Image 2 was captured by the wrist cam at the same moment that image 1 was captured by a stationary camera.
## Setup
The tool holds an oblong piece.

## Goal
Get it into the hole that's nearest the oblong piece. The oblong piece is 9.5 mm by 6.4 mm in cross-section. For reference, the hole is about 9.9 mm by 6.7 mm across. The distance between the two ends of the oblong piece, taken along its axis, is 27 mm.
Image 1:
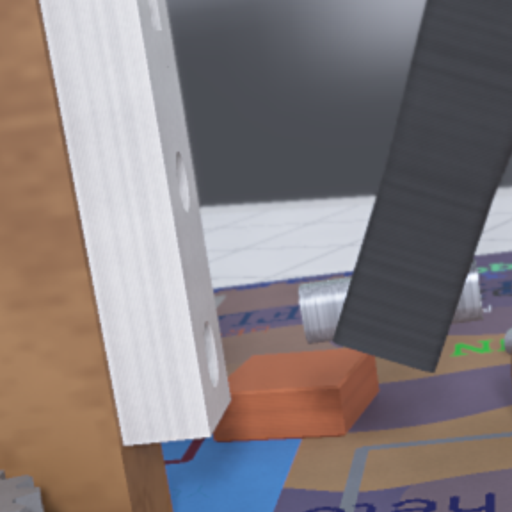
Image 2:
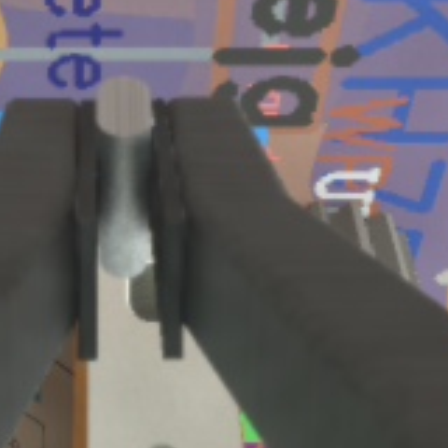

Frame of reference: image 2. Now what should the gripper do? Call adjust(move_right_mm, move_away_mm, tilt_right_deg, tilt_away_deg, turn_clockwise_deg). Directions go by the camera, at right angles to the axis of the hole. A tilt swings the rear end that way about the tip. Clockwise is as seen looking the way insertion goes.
adjust(4.2, 3.8, 0, 1, 0)

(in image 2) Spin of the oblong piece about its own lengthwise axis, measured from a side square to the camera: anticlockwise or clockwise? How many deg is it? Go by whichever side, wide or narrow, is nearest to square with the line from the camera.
Anticlockwise, 2 degrees
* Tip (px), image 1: (304, 314)
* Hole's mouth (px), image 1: (211, 354)
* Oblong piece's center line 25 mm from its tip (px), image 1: (464, 291)
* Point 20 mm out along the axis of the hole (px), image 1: (336, 339)
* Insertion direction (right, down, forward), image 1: [-0.97, 0.10, 0.21]
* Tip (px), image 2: (122, 247)
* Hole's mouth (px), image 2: (152, 290)
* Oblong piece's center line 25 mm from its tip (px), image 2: (123, 119)
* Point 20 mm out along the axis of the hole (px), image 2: (156, 201)
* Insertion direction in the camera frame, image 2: [0.01, 0.77, 0.64]
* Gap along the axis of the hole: 15 mm
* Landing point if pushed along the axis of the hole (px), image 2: (121, 312)
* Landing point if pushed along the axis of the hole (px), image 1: (212, 325)
